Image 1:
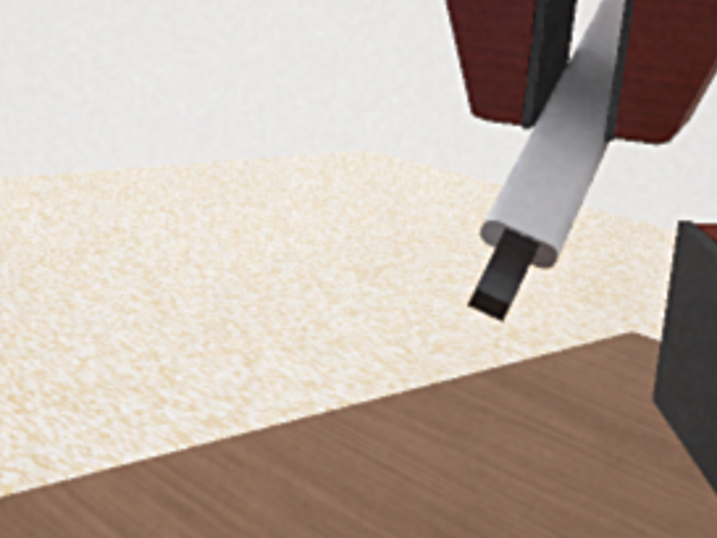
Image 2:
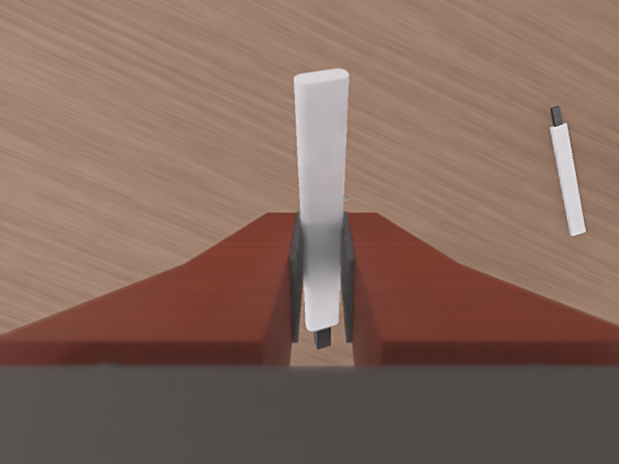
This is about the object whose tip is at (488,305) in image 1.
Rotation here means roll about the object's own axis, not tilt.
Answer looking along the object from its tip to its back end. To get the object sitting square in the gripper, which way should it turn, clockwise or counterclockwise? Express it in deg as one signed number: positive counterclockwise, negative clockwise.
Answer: 18.9
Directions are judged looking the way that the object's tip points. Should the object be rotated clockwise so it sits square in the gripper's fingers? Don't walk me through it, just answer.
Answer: yes
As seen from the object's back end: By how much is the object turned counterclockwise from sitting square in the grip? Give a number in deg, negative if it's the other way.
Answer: 18.9
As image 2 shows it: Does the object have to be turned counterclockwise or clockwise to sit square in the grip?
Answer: clockwise
